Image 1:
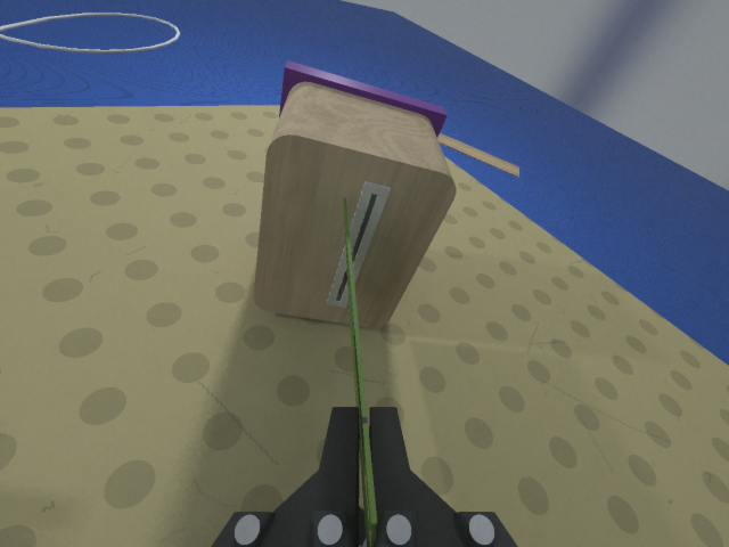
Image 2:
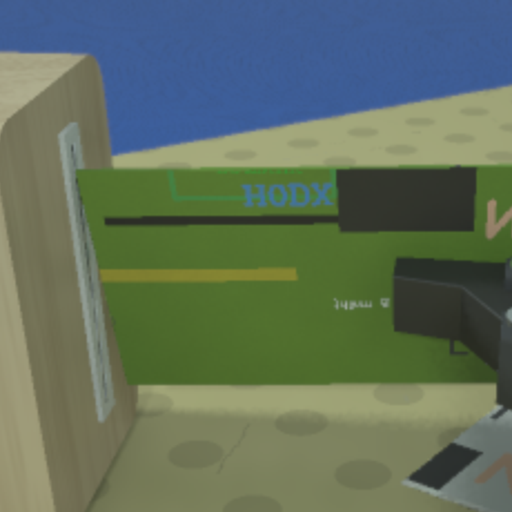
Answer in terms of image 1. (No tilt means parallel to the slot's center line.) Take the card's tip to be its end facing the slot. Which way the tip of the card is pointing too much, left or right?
It points too much to the left.
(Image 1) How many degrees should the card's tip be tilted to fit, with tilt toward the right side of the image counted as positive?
4°
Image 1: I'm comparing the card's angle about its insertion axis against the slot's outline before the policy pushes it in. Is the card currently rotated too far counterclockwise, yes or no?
Yes.
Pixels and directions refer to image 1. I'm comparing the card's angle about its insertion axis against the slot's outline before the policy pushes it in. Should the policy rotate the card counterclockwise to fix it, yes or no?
No.
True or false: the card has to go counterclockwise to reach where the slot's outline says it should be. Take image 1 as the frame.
False.
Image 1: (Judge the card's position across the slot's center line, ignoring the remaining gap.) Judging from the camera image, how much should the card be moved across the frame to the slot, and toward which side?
2.3 mm toward the right
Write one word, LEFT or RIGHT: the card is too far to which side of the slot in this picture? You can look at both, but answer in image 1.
LEFT
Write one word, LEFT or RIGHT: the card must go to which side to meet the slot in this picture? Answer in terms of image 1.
RIGHT
